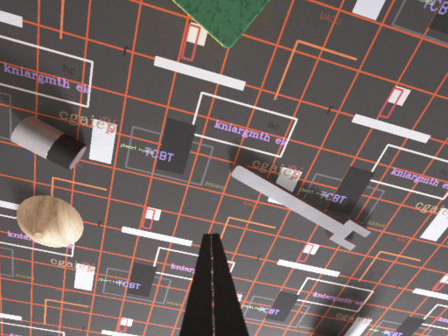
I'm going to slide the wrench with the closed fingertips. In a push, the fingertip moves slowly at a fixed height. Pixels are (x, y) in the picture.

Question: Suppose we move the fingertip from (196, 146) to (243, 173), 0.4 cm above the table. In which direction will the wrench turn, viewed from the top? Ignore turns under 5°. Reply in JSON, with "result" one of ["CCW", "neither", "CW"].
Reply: {"result": "neither"}
